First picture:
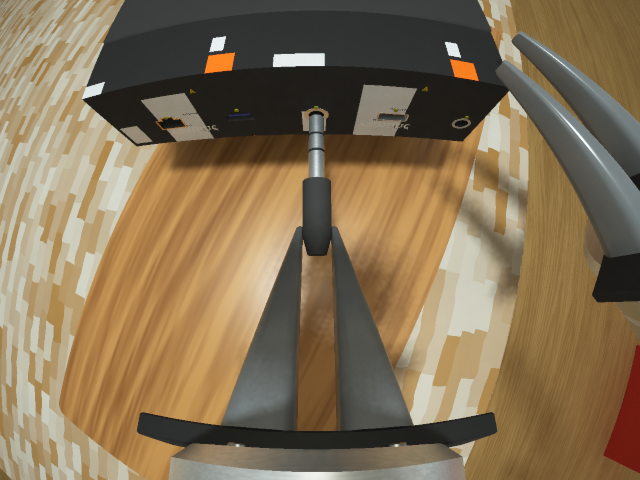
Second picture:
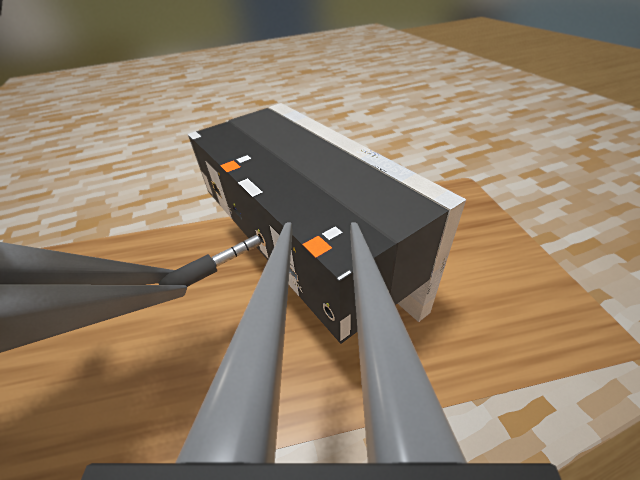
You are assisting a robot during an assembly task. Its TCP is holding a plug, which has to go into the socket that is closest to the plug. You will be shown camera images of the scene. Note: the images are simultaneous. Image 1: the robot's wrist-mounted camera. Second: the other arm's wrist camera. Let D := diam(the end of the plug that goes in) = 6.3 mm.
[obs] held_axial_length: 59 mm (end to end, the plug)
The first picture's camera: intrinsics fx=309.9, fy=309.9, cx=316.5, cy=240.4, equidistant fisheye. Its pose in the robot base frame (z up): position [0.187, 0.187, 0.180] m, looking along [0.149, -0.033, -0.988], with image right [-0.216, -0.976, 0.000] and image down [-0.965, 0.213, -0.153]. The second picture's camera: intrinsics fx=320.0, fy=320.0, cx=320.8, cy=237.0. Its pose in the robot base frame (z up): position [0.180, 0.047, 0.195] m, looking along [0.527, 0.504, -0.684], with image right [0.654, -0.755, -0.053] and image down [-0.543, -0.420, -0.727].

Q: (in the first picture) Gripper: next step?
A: It's lined up and straight, so slide it straight in.
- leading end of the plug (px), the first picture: (316, 116)
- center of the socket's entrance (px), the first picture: (316, 114)
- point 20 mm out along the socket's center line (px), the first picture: (316, 156)
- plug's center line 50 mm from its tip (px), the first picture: (317, 231)
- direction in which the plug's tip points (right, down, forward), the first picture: [-0.01, -0.99, 0.16]
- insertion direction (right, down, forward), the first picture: [0.00, -0.99, 0.15]
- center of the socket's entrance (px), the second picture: (261, 238)
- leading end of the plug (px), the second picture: (259, 239)
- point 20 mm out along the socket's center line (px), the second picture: (230, 253)
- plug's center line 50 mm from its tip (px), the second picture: (177, 280)
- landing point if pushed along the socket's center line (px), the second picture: (261, 238)
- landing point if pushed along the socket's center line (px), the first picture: (316, 114)
